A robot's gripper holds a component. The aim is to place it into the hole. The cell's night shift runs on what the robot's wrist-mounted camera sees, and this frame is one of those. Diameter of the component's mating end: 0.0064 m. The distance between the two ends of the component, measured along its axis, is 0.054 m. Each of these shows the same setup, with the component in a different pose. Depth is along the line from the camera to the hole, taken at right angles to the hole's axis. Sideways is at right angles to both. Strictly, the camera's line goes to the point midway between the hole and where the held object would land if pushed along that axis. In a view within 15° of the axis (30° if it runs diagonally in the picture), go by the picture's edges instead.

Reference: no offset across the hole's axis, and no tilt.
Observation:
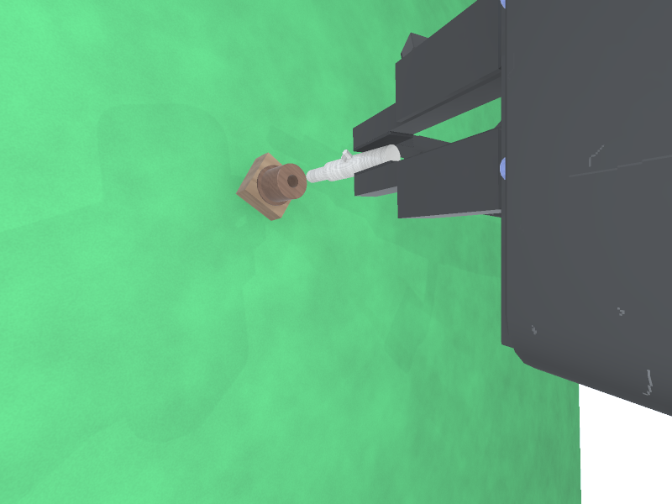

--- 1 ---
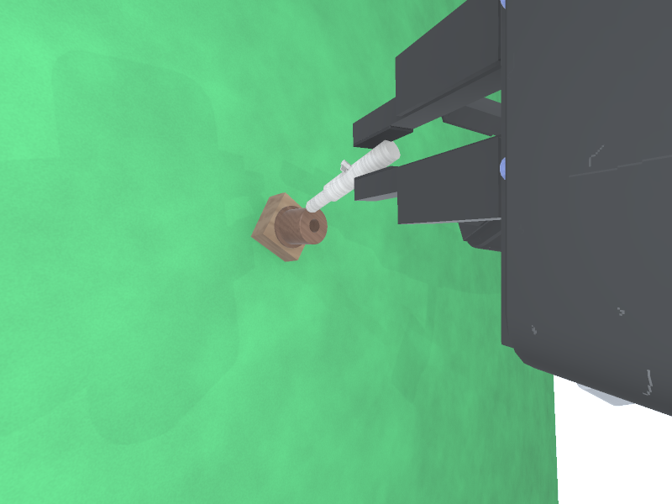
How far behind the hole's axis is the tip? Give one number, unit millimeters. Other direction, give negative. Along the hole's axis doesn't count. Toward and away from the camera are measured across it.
-4
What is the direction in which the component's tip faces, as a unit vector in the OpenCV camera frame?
[-0.65, 0.34, 0.68]

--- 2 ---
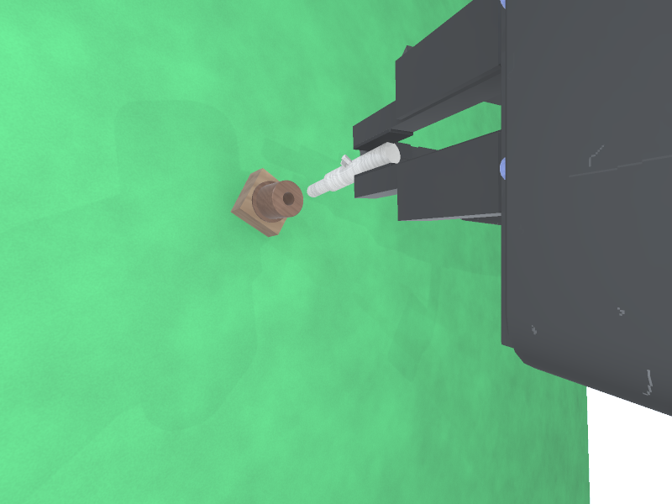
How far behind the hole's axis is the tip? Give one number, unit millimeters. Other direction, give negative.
6
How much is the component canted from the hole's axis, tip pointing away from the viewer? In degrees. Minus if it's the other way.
-3
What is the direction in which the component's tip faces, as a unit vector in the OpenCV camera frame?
[-0.64, 0.15, 0.75]

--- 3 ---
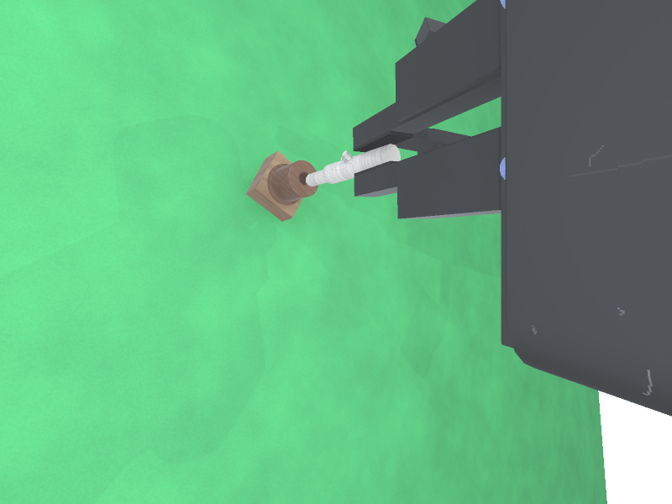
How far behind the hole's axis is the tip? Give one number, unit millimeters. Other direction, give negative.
-3
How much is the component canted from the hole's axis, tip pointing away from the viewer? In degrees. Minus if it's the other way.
-1
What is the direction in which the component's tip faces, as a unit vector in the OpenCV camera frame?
[-0.66, 0.02, 0.75]

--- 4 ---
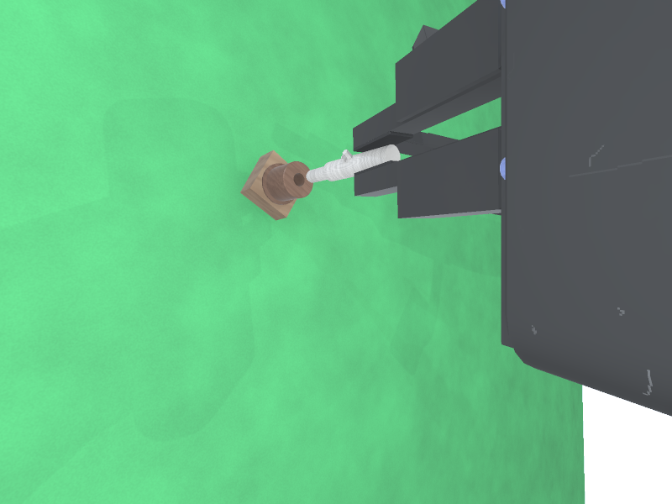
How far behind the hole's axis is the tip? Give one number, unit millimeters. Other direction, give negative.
0
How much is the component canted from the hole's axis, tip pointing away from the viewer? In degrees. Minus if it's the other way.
0
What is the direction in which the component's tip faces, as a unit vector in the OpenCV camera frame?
[-0.65, -0.02, 0.76]

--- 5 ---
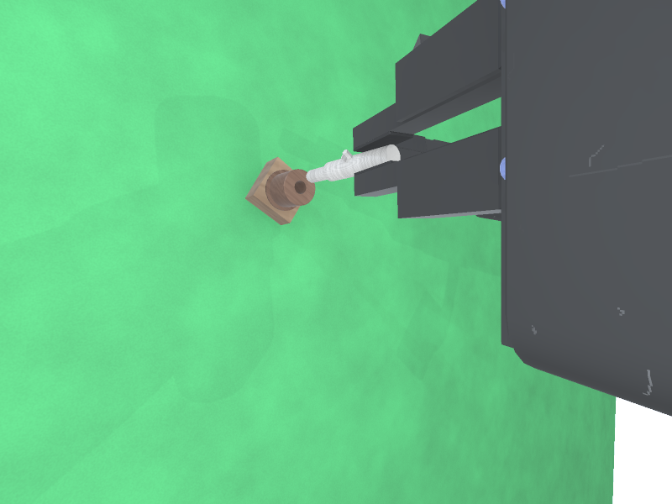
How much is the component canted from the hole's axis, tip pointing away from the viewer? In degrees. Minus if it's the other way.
-6
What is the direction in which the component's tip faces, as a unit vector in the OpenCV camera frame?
[-0.65, -0.02, 0.76]

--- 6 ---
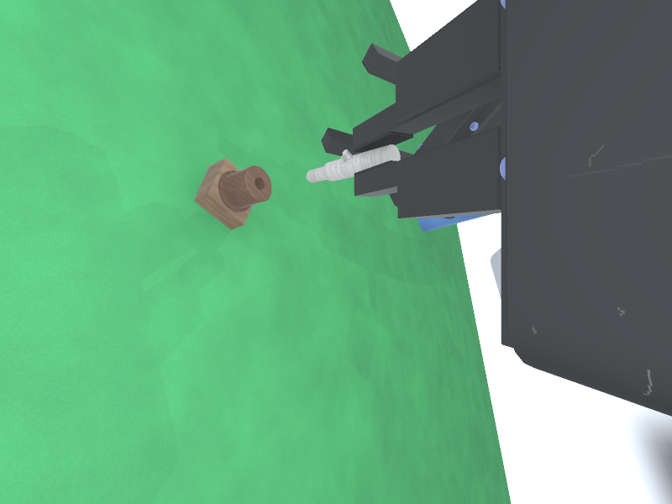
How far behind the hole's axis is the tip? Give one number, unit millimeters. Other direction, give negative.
7
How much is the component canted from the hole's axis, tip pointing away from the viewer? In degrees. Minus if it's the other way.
19
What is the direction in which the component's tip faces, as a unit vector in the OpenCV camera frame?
[-0.65, -0.02, 0.76]

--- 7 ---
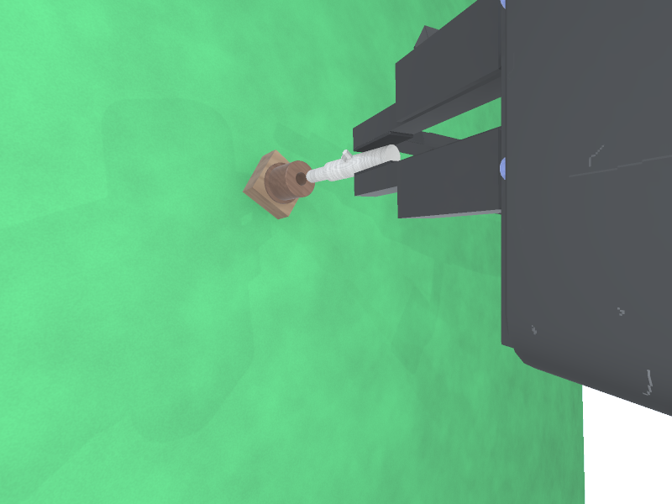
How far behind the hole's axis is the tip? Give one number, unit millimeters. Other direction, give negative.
-1
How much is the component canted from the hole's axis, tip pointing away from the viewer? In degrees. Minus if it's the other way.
0
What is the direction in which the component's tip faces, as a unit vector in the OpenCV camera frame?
[-0.65, -0.02, 0.76]
